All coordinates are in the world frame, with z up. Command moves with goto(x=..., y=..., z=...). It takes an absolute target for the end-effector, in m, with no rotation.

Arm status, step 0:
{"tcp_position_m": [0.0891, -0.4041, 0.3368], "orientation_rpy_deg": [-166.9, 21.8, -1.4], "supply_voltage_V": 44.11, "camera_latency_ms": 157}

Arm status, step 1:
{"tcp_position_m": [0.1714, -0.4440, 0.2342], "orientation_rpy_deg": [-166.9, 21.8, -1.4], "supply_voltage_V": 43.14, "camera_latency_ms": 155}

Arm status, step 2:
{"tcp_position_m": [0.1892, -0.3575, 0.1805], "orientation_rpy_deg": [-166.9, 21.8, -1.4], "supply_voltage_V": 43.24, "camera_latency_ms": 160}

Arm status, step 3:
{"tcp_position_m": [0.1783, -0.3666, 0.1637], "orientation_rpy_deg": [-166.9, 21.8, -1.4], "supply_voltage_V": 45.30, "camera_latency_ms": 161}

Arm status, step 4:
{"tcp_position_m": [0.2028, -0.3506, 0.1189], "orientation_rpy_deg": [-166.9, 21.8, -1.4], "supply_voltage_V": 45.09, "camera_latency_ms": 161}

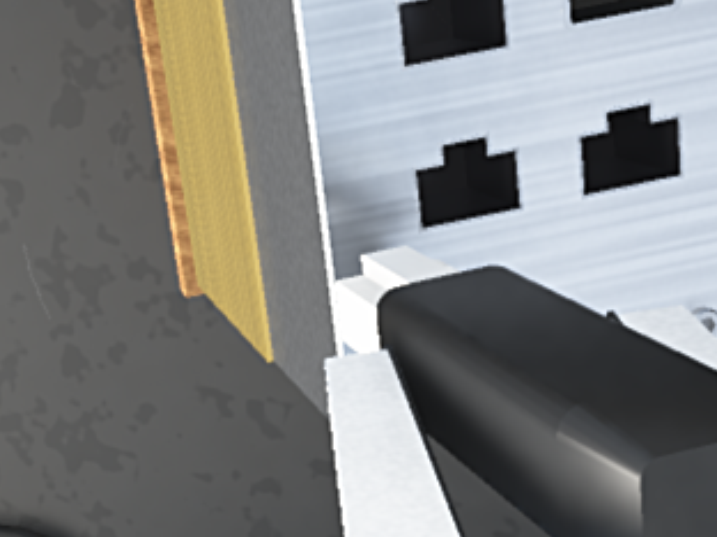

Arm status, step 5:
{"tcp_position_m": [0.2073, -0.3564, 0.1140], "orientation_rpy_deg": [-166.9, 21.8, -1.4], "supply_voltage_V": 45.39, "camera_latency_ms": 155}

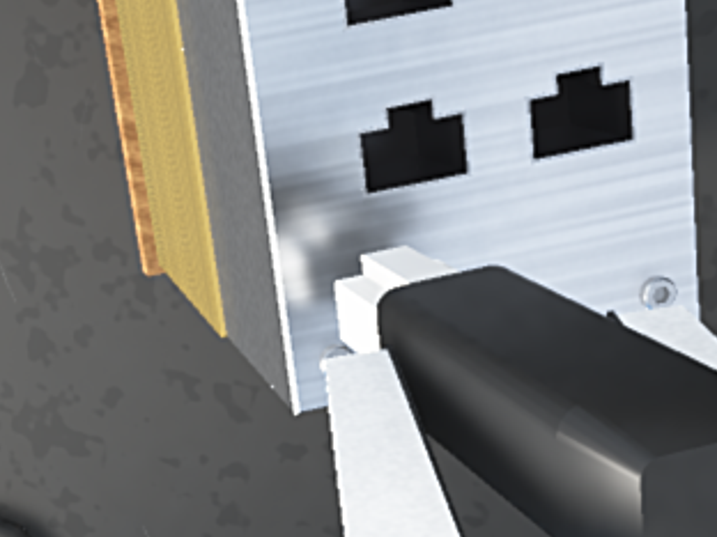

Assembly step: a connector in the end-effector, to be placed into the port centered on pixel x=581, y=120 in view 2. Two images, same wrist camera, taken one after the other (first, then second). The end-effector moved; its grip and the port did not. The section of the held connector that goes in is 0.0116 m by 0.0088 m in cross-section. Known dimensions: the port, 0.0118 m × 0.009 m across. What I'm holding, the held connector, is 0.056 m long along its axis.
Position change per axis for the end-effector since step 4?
[0.0045, -0.0058, -0.0049]

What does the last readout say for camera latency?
155 ms
